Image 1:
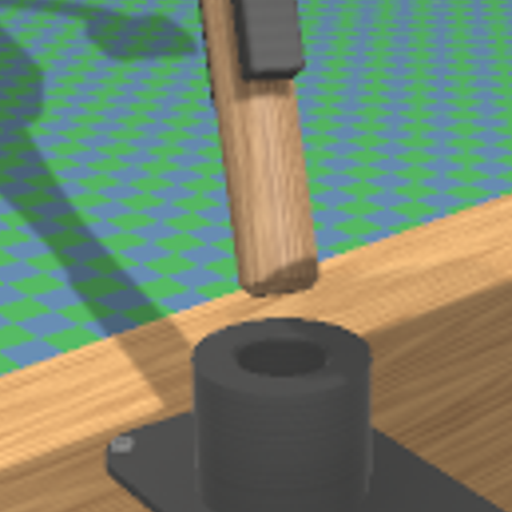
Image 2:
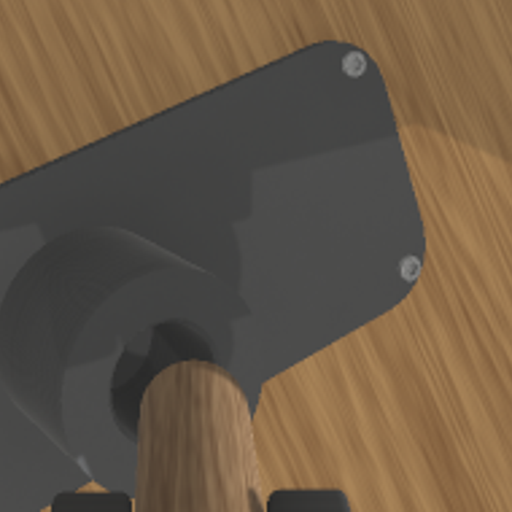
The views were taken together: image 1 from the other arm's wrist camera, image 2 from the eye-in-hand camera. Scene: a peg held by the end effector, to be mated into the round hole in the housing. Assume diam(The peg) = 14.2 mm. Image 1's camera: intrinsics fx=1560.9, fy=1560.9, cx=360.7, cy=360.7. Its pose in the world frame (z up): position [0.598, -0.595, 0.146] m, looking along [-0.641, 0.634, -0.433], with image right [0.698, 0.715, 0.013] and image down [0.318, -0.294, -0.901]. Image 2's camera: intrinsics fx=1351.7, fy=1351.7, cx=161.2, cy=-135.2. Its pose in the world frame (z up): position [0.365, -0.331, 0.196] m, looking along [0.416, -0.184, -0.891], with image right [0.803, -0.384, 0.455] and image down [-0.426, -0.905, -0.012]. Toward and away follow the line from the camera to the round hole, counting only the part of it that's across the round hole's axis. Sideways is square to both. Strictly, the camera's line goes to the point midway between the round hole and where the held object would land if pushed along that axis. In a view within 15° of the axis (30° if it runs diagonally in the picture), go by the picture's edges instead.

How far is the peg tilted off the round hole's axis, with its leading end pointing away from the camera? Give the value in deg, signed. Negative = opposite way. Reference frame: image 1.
-27
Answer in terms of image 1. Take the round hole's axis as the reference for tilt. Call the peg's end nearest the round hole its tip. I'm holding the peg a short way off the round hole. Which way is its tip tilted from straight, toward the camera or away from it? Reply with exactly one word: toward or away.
toward
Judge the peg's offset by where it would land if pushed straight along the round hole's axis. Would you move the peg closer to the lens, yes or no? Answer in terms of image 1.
Yes
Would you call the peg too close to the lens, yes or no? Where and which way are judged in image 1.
No
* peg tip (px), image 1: (281, 293)
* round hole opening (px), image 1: (282, 354)
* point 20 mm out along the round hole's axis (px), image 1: (281, 247)
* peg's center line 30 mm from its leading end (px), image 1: (258, 121)
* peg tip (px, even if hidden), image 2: (194, 409)
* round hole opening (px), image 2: (166, 383)
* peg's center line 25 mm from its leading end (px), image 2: (198, 494)
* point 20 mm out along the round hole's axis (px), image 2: (239, 435)
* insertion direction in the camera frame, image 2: [-0.45, 0.01, 0.89]
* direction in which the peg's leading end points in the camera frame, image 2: [0.01, 0.02, 1.00]
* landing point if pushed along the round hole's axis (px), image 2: (156, 381)
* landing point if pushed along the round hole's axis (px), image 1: (282, 350)
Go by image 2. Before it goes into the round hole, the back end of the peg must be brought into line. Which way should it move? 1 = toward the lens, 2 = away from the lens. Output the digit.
2
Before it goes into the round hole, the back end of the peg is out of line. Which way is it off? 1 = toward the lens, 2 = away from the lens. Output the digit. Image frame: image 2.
1
